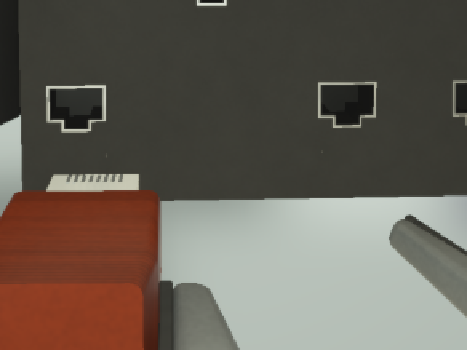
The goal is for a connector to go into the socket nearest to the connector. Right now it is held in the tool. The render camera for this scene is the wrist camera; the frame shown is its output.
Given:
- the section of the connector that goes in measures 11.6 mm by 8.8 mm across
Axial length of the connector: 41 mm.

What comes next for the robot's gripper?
Move the connector 9.0 mm to the left and 3.9 mm toward the bottom of the picture. Then push it straight in.
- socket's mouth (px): (76, 104)
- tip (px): (96, 197)
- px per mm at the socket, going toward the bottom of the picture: 4.3
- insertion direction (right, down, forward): [-0.03, -0.07, 1.00]
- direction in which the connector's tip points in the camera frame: [0.00, -0.07, 1.00]
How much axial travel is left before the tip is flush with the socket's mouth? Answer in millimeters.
Hard to tell from nearly end-on: about 79 to 101 mm. A look from the side would help.
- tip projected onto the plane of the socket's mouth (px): (115, 87)
